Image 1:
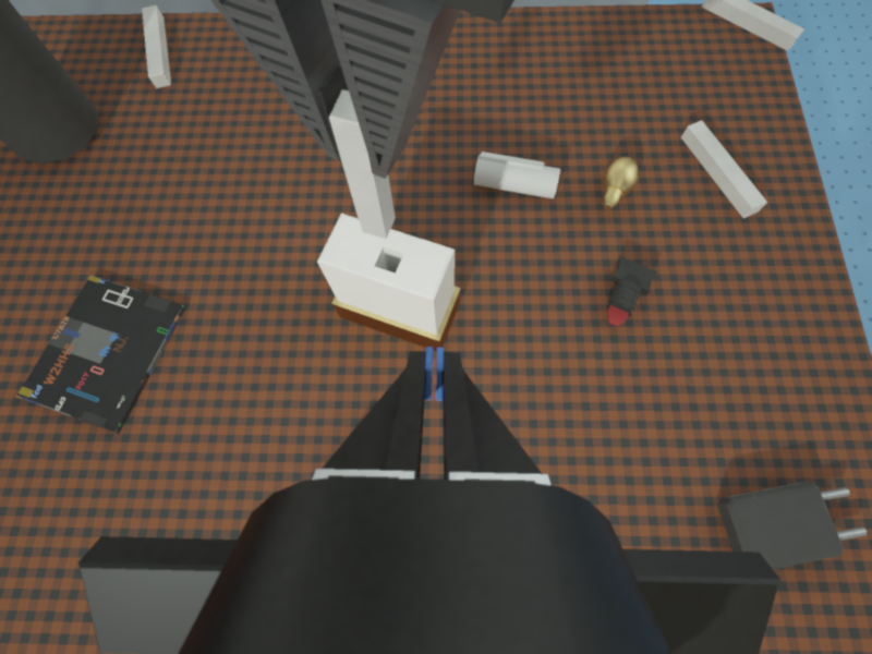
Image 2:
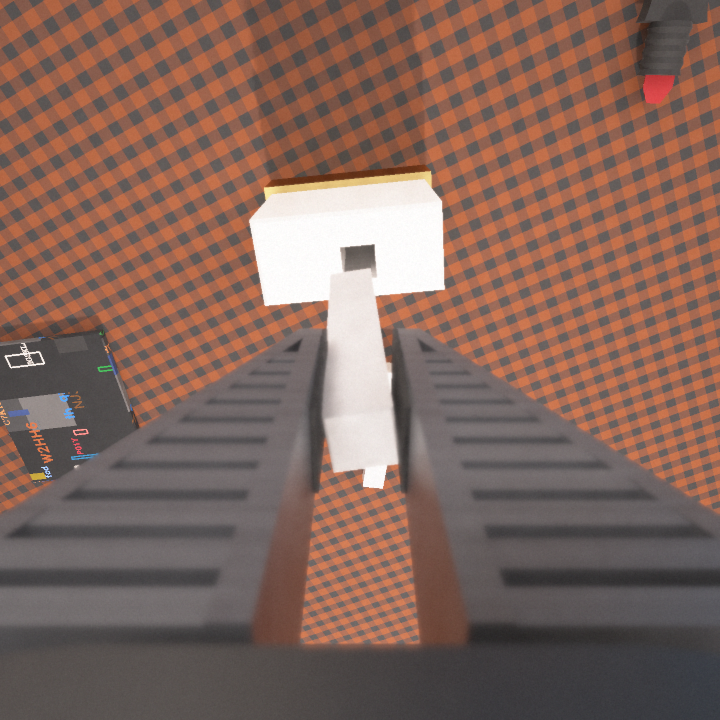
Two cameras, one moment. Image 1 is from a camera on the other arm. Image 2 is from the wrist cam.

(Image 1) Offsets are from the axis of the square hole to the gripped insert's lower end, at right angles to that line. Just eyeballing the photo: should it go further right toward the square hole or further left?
It should go further right.
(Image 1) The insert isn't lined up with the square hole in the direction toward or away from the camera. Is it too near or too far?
Too far
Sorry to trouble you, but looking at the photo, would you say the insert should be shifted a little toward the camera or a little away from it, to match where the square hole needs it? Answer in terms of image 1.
toward
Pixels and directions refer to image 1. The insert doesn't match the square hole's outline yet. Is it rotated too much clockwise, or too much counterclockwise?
It's rotated too much counterclockwise.
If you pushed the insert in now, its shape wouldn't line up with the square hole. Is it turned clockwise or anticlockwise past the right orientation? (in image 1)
It's turned anticlockwise past it.
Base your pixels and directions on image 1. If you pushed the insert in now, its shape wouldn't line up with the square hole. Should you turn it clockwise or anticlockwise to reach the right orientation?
Turn it clockwise.
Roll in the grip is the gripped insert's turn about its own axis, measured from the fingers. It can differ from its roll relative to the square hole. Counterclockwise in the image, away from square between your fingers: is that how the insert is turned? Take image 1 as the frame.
Yes
